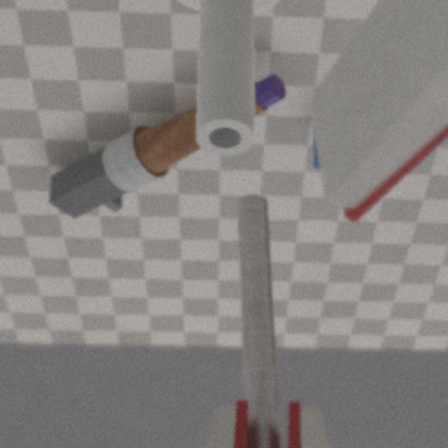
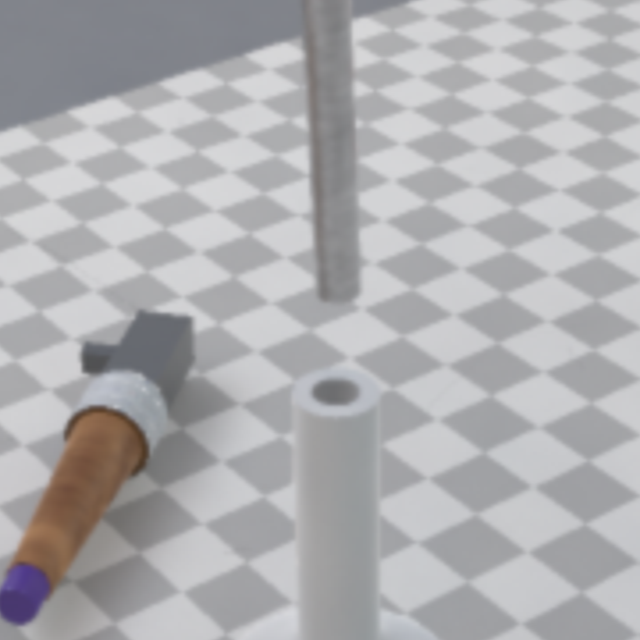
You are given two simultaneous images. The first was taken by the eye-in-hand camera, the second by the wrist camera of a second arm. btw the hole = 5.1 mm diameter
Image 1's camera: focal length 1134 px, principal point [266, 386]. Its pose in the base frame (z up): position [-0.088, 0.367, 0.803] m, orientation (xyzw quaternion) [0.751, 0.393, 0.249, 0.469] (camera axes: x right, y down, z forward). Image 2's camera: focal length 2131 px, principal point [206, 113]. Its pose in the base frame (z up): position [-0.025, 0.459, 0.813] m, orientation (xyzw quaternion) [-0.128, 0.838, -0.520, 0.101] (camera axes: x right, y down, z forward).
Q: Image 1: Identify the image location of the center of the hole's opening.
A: [225, 138]
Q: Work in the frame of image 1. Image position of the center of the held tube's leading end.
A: [252, 203]
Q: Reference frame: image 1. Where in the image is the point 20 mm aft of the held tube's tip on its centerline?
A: [257, 323]
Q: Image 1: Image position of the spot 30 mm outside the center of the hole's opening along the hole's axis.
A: [223, 305]
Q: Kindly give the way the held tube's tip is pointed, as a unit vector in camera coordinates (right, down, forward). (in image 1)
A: [-0.04, -0.90, 0.44]
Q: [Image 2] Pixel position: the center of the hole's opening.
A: [336, 391]
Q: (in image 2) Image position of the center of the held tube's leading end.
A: [338, 291]
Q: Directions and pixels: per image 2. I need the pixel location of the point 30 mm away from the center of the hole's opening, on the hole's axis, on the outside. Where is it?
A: [333, 130]
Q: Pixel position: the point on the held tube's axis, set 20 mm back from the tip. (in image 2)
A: [330, 106]
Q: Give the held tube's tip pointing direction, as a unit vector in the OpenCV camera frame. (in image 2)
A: [0.06, 0.89, 0.46]
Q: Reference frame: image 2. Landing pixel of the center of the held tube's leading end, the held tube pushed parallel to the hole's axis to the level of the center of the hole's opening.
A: [339, 431]
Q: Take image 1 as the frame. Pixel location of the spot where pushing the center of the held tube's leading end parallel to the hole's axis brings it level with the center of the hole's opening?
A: [252, 114]
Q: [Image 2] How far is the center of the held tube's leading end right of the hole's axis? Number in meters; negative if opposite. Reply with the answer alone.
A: 0.0003
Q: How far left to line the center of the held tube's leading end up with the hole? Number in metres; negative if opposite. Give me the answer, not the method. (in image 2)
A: 0.0003
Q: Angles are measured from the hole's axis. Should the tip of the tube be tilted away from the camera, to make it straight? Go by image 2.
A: No
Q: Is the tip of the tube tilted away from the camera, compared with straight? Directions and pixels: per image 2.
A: Yes
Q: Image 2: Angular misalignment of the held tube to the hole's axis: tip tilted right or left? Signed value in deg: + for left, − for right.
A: -2
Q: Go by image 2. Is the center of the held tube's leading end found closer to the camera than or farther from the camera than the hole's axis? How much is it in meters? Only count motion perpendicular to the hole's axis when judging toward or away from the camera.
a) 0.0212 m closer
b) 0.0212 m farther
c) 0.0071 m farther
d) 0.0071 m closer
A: d
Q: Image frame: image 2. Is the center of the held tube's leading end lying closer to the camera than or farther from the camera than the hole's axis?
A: Closer
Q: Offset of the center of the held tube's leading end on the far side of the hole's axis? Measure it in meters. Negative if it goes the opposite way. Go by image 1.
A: -0.0058
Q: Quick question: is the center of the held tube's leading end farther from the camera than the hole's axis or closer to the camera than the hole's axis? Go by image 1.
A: Closer
